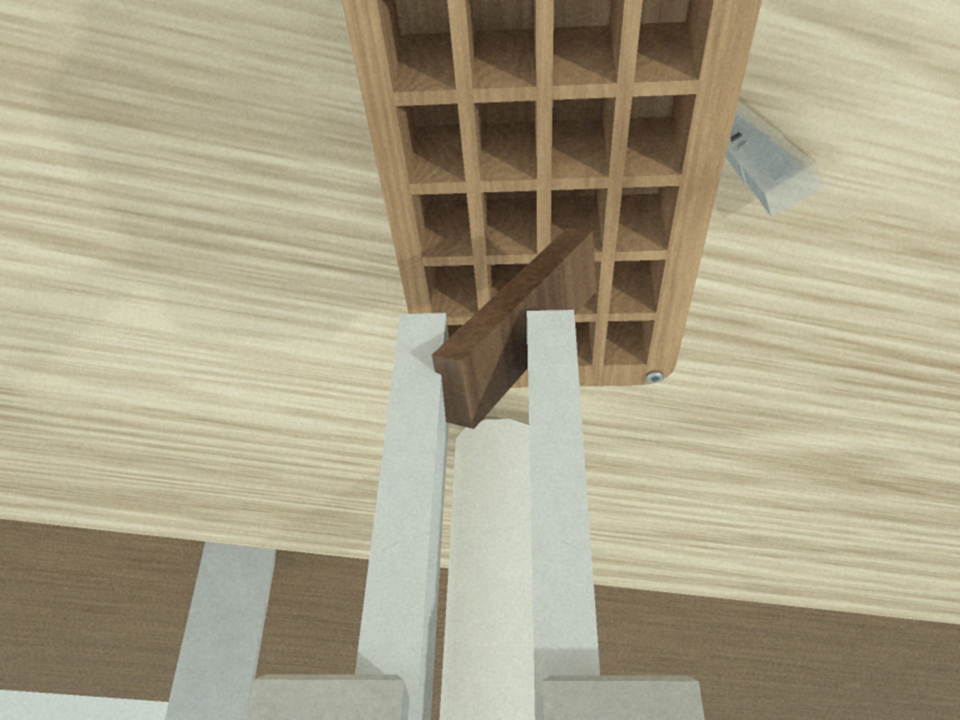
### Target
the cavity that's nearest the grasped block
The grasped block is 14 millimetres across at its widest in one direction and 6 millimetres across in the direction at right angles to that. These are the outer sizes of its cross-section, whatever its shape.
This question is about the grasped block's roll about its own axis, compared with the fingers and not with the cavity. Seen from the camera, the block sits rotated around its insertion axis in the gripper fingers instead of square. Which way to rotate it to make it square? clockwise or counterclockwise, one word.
clockwise
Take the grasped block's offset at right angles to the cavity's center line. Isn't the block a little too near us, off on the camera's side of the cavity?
Yes
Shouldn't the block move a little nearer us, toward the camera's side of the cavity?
No
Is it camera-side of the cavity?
Yes.
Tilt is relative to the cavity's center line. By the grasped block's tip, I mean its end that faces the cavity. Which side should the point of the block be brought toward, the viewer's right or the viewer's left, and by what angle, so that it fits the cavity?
The viewer's left, 27°
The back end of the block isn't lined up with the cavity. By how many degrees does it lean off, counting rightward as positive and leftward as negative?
-27°
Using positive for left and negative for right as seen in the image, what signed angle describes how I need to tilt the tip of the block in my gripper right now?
27°
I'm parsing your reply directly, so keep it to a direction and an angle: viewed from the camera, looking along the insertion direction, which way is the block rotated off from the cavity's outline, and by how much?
counterclockwise 10°
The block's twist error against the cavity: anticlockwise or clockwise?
The twist error is anticlockwise.
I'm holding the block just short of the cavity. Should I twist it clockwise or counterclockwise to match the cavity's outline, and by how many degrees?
Clockwise, 10 degrees.
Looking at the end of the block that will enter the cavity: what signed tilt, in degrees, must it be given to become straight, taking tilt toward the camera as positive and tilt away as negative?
22°
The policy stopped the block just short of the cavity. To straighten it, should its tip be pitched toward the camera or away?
Its tip should be pitched toward the camera.
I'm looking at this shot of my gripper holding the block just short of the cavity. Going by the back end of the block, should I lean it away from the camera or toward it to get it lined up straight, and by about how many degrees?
Away from the camera, 22°
